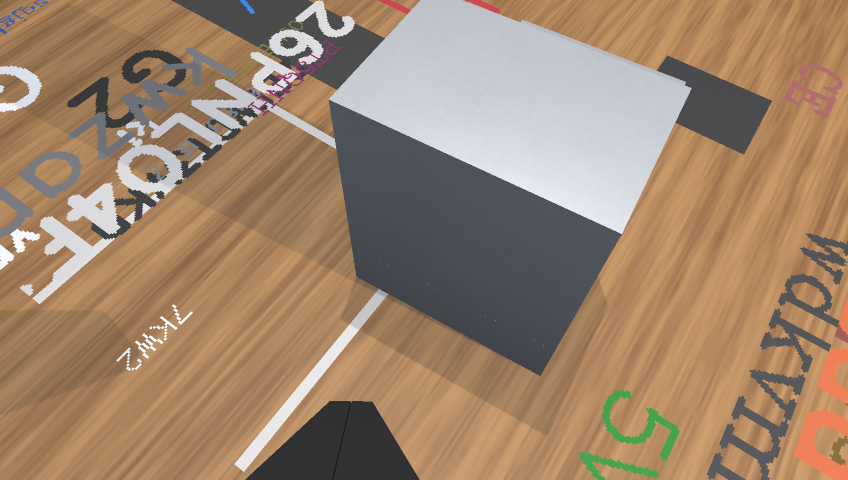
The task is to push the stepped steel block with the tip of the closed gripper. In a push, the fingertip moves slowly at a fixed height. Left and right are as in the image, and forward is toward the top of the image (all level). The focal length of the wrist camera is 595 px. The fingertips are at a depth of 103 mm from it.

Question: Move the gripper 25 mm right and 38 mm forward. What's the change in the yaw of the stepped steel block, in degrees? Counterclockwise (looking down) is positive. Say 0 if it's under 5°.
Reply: 0

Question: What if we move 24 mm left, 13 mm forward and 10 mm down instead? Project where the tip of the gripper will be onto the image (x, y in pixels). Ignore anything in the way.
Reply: (240, 369)

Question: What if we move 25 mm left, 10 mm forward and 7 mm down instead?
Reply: (224, 379)

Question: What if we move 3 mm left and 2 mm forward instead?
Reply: (333, 411)

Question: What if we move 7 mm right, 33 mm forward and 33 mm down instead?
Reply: (398, 324)

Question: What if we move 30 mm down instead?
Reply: (363, 459)

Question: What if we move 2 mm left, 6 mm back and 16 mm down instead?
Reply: (345, 476)
